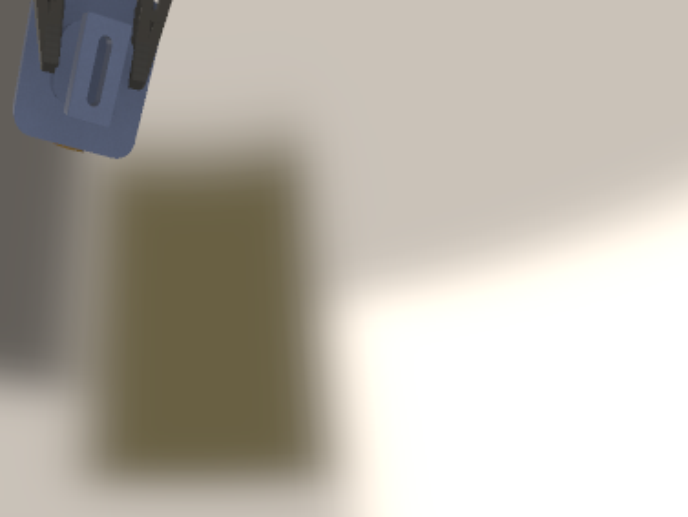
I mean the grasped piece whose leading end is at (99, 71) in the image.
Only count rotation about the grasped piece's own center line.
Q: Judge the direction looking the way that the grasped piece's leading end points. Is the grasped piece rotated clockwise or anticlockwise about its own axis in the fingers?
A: anticlockwise
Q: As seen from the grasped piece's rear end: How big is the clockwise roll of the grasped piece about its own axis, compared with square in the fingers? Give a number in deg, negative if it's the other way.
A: -5
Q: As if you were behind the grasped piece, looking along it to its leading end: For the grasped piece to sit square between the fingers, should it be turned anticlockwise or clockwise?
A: clockwise
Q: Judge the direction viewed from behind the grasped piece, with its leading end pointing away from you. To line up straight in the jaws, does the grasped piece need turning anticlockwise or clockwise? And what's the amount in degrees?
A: clockwise, 5°
